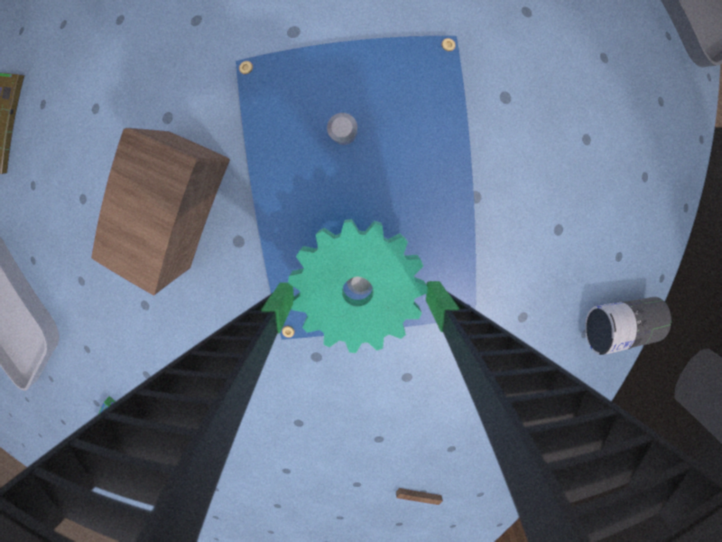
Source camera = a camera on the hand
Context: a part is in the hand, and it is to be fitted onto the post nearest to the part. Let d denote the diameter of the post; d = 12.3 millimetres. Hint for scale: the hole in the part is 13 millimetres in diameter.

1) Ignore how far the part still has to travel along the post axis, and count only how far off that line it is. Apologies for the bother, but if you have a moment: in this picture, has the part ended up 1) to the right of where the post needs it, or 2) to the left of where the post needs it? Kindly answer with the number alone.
2
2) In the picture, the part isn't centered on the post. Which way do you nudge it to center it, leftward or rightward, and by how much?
Rightward, 1 mm
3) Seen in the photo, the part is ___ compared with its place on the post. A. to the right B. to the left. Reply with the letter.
B
